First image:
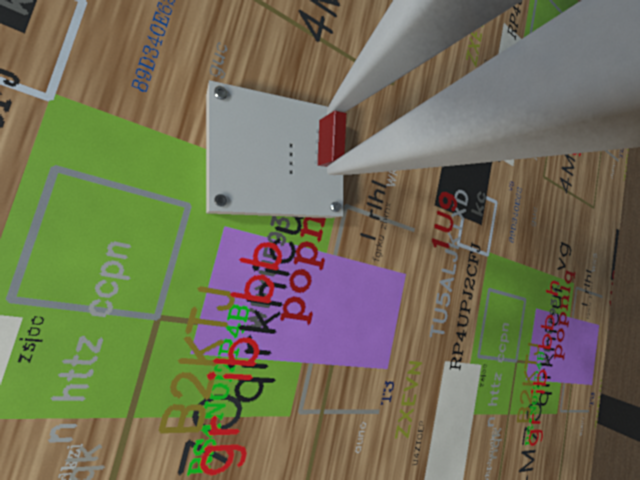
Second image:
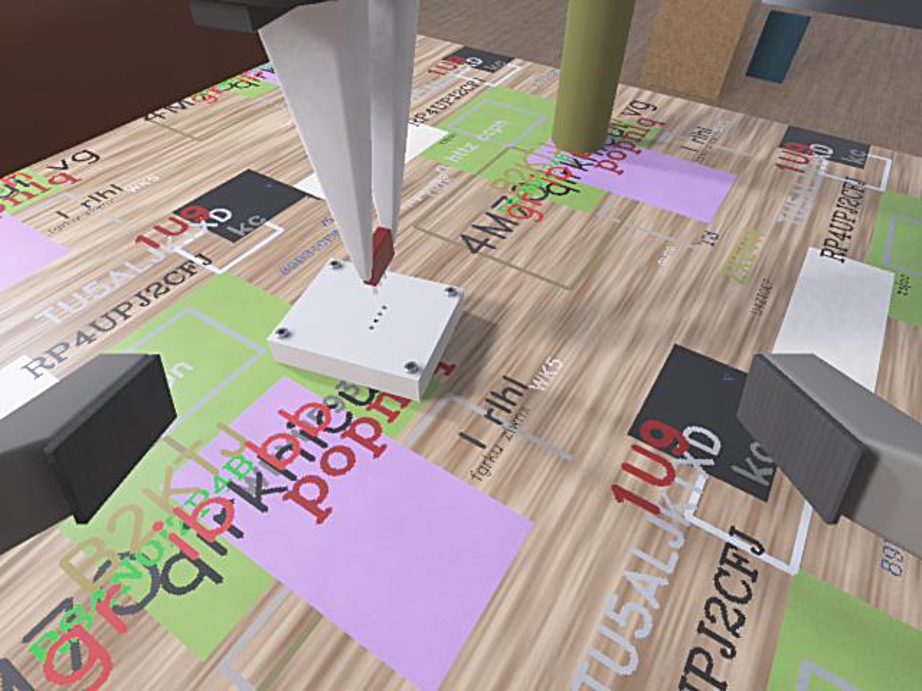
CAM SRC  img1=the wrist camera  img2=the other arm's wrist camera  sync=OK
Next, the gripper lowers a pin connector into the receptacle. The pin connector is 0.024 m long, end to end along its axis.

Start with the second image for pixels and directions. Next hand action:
Swing the pin connector's tail end 3° right and 5° to the far side, pivoting on its leading end. Shift the pin connector 0.0042 m left and 0.0019 m to the far side. Then guide it straight in.
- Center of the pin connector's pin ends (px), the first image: (316, 147)
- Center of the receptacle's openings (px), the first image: (291, 158)
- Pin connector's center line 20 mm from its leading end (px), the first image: (335, 138)
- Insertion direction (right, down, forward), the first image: [-0.43, 0.00, 0.90]
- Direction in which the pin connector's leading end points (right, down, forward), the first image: [-0.43, -0.10, 0.90]
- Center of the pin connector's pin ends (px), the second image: (382, 281)
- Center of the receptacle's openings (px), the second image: (378, 317)
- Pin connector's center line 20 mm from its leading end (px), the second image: (375, 249)
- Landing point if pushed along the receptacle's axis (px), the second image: (387, 318)
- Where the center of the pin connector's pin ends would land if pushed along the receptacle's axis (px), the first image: (299, 159)
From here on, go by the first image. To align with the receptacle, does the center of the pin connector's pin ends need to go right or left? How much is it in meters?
Left, 0.0045 m
